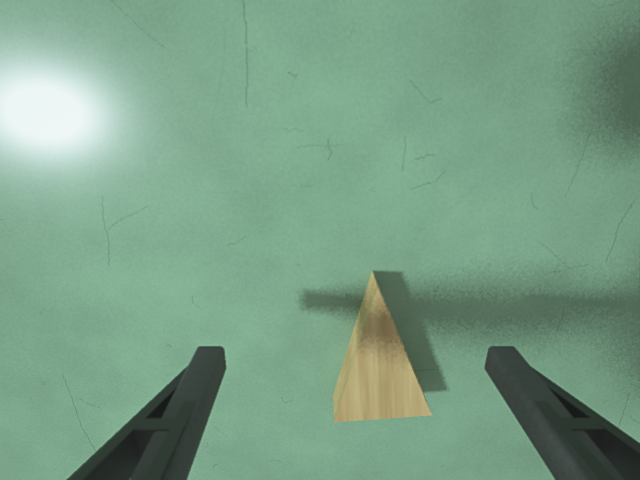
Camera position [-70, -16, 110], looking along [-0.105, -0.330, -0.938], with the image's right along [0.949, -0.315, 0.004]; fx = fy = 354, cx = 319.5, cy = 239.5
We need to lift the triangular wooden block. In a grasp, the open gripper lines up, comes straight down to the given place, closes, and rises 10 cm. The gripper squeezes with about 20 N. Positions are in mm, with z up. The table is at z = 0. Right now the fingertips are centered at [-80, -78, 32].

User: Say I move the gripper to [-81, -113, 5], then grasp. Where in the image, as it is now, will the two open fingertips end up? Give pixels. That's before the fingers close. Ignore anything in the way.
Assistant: [282, 385] and [468, 385]

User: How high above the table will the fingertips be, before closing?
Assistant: 5 mm

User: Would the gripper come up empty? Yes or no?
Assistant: No
